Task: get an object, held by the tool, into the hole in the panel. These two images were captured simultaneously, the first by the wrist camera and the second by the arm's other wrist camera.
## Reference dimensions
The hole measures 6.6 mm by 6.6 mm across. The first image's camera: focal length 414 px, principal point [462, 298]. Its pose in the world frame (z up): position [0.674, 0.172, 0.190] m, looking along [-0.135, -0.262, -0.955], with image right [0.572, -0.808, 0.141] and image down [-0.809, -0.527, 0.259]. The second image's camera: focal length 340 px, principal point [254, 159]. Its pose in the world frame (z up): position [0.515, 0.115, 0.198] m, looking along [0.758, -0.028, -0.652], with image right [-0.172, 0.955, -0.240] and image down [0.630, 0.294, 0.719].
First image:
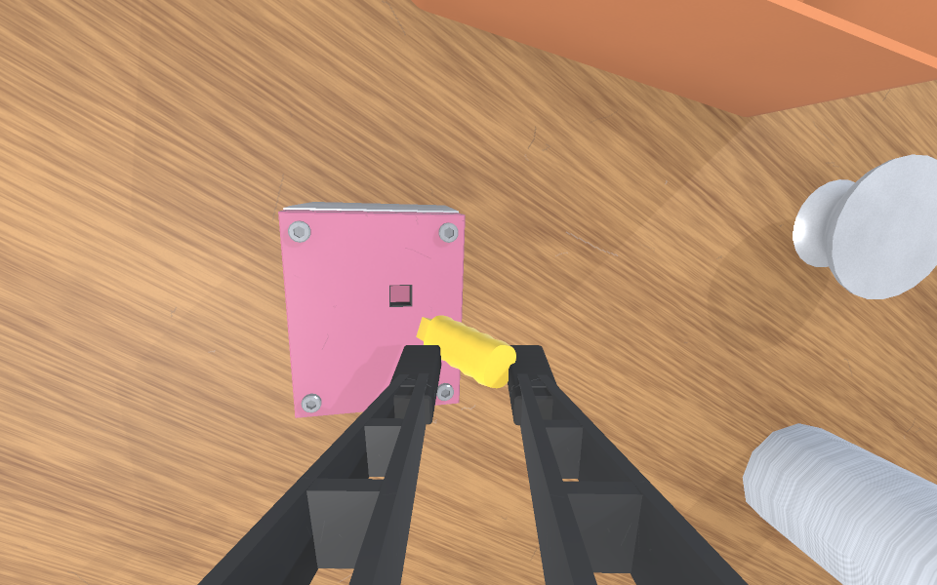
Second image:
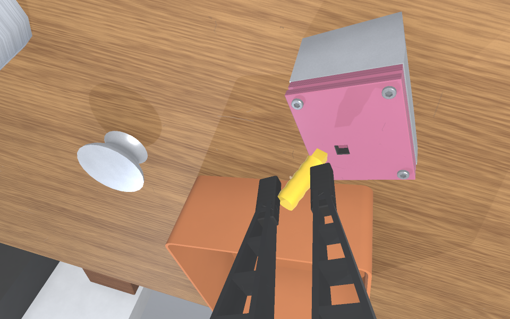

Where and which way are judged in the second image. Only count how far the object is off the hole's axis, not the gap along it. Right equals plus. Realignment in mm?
9 mm

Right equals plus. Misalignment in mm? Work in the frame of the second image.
-9 mm

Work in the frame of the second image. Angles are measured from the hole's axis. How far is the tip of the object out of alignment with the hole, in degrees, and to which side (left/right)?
19 degrees, right

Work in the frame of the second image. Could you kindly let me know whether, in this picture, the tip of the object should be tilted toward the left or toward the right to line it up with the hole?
The tip should be tilted toward the left.

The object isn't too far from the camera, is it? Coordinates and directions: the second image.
No, it isn't.

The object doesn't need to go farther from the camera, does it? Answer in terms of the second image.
Yes, it does.

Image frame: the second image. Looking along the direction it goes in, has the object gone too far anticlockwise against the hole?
No

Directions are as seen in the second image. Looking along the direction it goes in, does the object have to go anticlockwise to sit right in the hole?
Yes

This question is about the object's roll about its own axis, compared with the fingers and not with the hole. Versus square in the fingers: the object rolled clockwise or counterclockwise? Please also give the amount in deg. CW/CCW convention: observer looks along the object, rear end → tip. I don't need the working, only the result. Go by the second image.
Clockwise, 22 degrees

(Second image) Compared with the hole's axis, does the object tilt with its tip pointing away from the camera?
No

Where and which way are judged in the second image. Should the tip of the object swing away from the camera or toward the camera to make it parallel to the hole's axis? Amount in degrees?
Away, 10 degrees
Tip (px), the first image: [427, 328]
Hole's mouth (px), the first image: [400, 296]
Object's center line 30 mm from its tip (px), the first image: [488, 360]
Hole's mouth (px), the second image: [342, 149]
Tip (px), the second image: [322, 154]
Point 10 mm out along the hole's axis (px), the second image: [338, 163]
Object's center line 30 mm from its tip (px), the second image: [290, 196]
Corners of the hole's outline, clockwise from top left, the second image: [334, 146], [346, 145], [349, 153], [337, 154]
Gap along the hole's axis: 10 mm
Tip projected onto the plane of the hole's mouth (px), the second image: [326, 140]
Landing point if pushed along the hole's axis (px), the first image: [422, 318]

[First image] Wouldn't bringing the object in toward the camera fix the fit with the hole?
Yes

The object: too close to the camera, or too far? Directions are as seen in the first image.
Too far

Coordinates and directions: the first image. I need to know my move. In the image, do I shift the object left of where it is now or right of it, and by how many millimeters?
Left of it, 4 mm

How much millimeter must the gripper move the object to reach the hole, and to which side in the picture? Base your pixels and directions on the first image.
4 mm to the left

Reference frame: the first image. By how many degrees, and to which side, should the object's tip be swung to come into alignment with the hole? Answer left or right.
20 degrees, right
